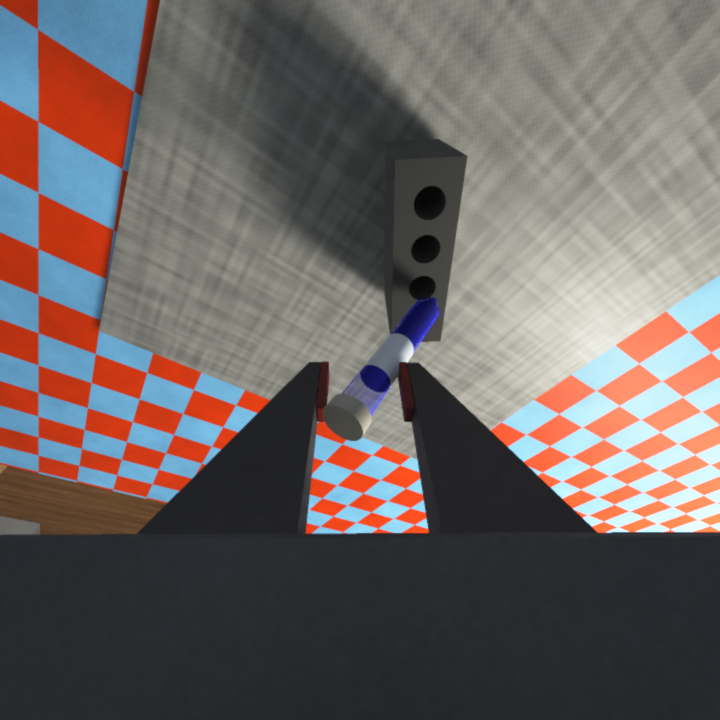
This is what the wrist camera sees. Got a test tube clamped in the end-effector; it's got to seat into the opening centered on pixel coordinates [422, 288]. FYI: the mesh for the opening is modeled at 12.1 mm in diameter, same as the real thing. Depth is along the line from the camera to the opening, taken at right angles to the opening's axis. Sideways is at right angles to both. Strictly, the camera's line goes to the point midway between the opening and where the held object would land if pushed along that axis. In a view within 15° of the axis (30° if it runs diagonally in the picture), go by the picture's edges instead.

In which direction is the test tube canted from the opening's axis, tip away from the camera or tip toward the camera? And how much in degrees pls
14° away
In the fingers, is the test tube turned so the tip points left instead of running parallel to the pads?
no
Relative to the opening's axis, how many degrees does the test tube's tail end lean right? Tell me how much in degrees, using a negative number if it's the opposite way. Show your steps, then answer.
Tip at [433, 300]
50 mm back along its center line: [387, 362]
If it were straight, that would be at [461, 375]
The difference has a component of 65.1 px left
At about 2.99 px/mm, that's 65.1 / 2.99 = 21.8 mm
Its tail end leans asin(21.8 / 50) = 26° that way, so its tip points right
=> -26
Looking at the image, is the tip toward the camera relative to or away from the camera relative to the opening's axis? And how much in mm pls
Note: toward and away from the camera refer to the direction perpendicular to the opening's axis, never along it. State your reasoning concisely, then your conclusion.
Tip at [433, 300], opening at [422, 288]
Gap along the axis ≈ 3.1 mm
Pushed straight in, it lands at [432, 296]
Its miss has a component of 11.5 px away from the camera
Scale that way ≈ 1.91 px/mm
Offset = 11.5 / 1.91 = 6.0 mm
=> 6.0 mm away
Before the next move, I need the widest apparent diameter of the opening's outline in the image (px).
28
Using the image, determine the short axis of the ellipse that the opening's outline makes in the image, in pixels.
23
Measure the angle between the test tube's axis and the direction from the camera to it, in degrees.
31
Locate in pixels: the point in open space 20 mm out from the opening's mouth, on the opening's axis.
[430, 311]
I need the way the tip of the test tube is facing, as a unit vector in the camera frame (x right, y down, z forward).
[0.48, -0.56, 0.68]
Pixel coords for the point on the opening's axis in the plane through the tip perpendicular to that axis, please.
[423, 291]
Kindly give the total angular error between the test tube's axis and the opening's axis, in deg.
29
